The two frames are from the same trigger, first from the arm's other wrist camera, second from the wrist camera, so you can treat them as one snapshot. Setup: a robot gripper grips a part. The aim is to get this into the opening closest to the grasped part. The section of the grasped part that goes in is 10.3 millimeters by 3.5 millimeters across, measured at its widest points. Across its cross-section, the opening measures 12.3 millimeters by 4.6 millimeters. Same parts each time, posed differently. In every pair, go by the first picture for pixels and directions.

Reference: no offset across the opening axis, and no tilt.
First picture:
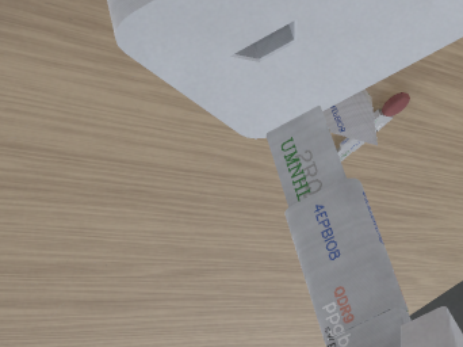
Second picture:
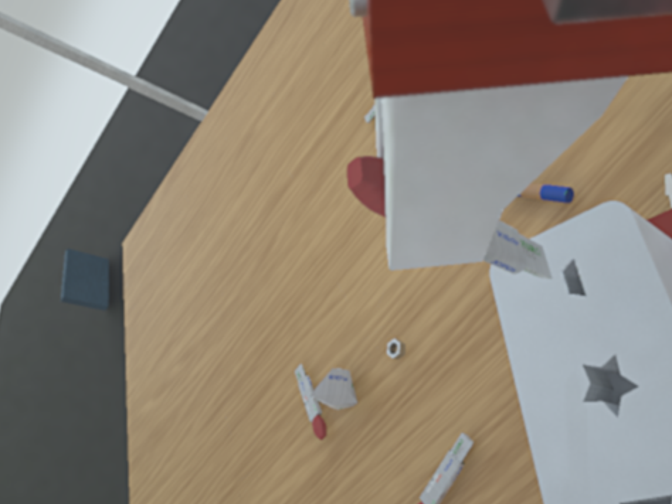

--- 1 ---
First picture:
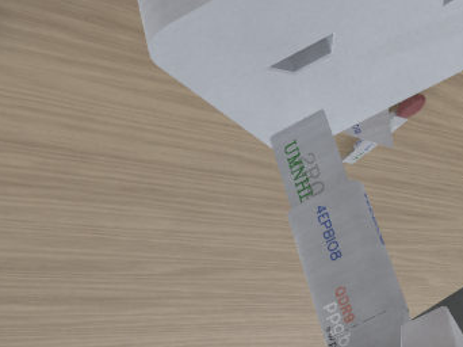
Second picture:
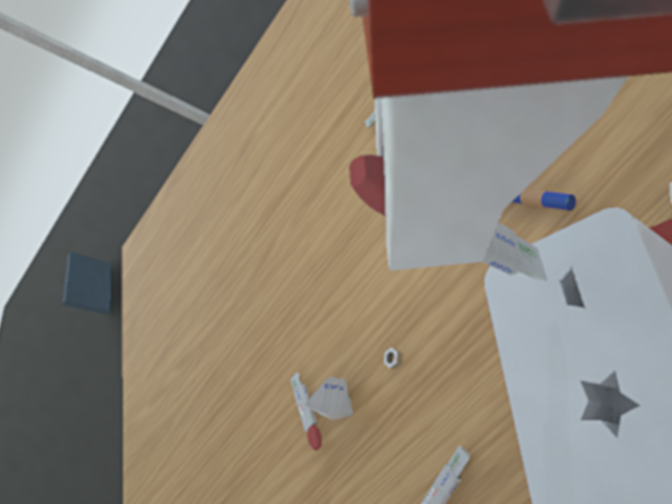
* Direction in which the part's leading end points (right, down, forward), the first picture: [-0.33, -0.79, 0.51]

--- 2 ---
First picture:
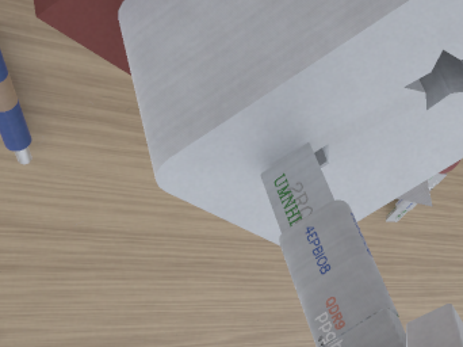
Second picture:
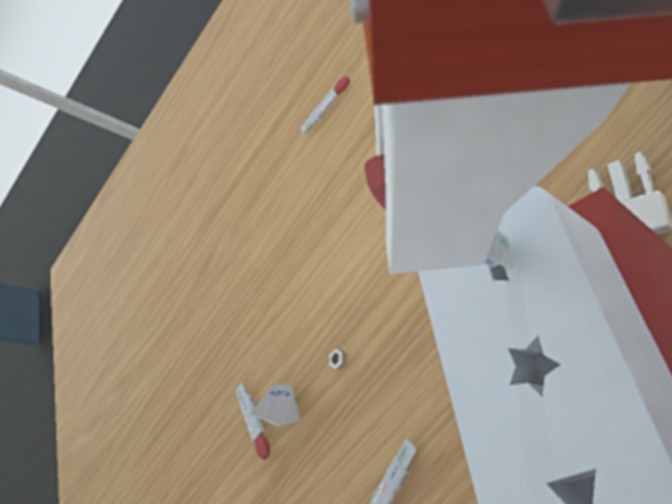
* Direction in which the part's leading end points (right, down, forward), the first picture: [-0.37, -0.66, 0.65]

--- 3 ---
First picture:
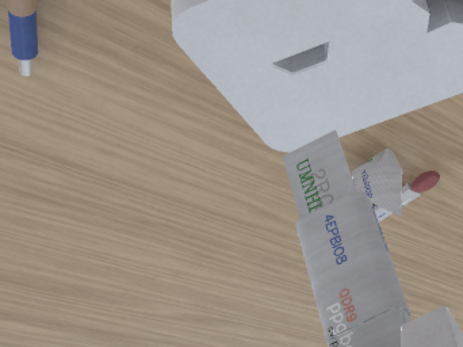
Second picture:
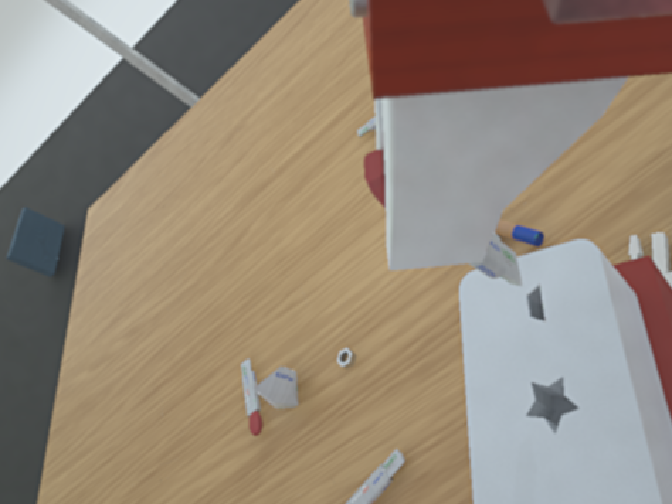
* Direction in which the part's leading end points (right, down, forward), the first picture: [-0.29, -0.71, 0.64]

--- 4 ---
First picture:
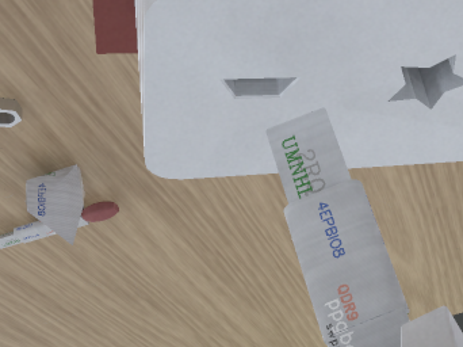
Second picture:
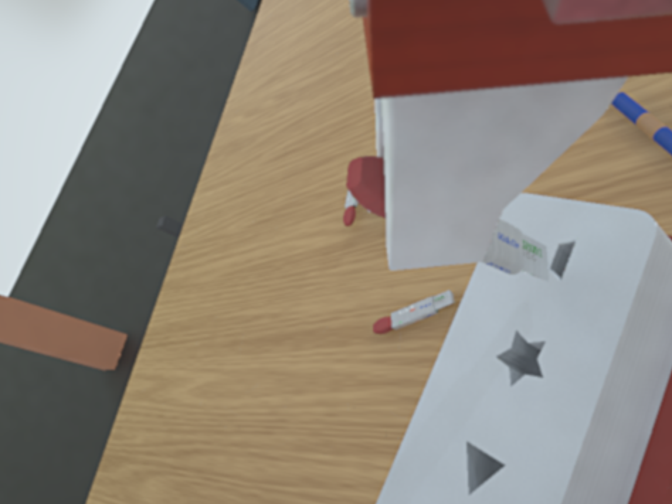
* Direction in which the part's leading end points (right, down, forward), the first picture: [-0.34, -0.81, 0.49]
